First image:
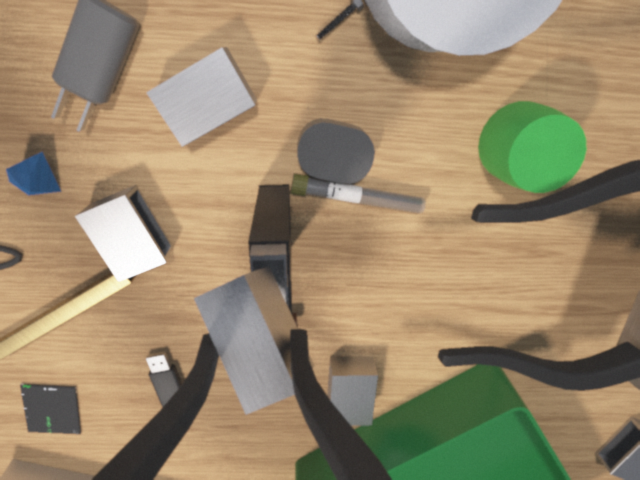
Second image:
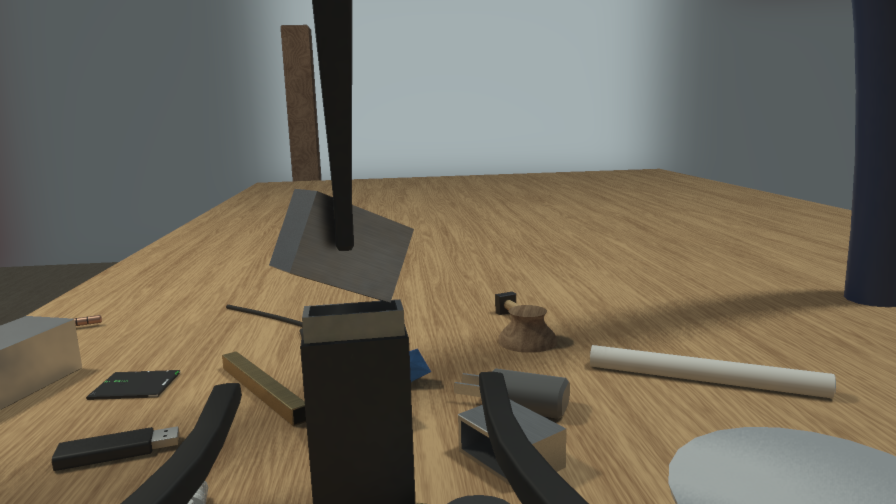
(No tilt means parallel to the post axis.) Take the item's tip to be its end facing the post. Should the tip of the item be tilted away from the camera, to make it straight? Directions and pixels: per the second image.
Yes

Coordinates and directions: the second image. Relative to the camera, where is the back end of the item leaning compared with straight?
Away from the camera

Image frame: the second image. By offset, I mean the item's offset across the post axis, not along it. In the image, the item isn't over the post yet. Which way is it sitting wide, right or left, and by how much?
Left, 7.6 mm

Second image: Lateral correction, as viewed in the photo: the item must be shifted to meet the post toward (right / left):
Right

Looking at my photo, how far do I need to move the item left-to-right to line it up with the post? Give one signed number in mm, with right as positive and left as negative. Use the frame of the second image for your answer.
+7.6 mm

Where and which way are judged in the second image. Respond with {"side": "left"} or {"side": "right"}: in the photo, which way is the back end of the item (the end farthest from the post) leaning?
{"side": "right"}

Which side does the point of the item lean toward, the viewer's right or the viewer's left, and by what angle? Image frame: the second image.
The viewer's left, 22°
